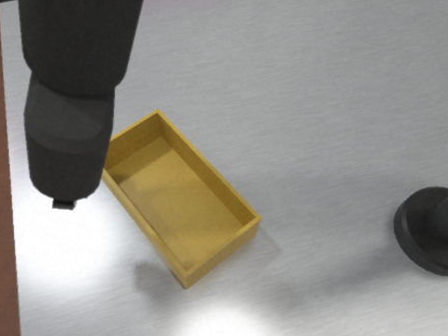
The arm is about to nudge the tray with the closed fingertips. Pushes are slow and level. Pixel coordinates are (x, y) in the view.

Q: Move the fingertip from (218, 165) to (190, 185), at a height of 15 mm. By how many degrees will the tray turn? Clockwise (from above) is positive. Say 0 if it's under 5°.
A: 0
